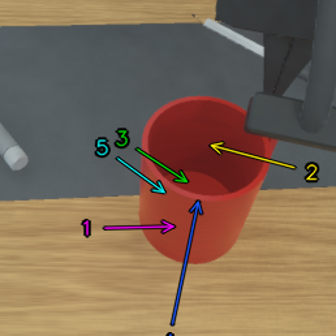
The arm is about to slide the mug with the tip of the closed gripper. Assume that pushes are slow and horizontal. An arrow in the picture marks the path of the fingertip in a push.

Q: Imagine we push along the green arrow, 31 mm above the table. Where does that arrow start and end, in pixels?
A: From [137, 149] to [186, 181]

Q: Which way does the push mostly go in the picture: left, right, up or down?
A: right

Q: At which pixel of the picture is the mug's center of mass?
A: [202, 183]

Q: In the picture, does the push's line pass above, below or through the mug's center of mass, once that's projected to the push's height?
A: Through it

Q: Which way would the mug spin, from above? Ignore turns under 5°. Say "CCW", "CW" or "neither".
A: neither
